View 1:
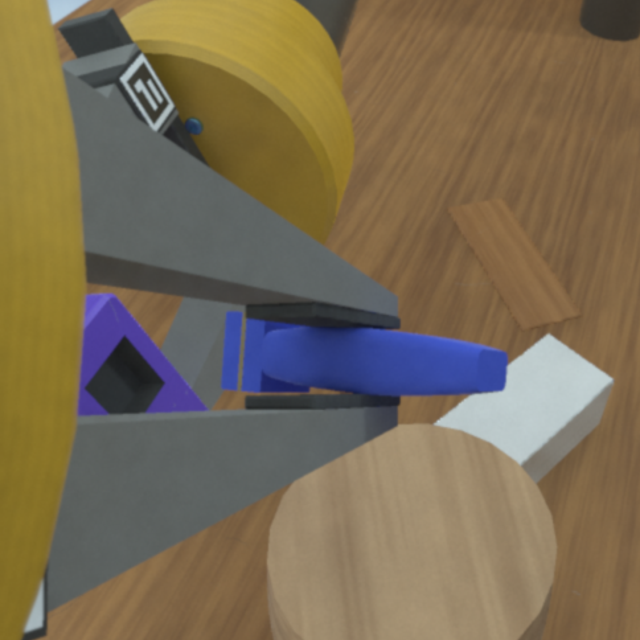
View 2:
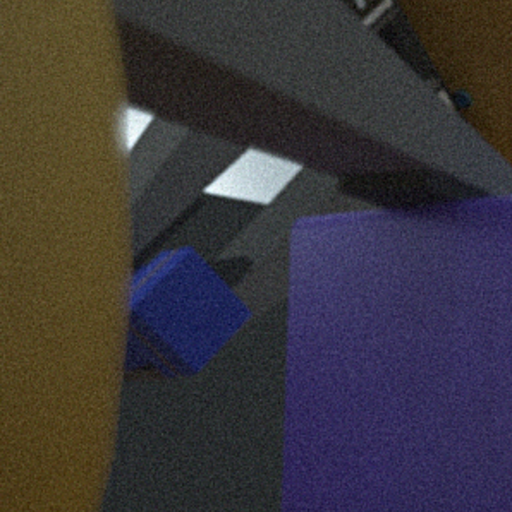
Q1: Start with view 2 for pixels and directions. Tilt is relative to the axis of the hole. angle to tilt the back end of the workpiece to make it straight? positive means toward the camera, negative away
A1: +6°
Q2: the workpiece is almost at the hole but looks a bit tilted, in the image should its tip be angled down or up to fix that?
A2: its tip should be angled down.
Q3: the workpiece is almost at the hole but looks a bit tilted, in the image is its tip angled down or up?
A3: its tip is angled up.
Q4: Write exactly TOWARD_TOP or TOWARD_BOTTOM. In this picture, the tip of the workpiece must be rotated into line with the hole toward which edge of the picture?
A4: TOWARD_BOTTOM
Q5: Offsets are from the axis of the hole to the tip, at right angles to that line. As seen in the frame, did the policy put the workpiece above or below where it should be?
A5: Above
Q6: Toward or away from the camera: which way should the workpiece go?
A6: Away from the camera
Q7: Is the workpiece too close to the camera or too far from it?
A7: Too close
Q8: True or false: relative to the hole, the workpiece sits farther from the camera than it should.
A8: False
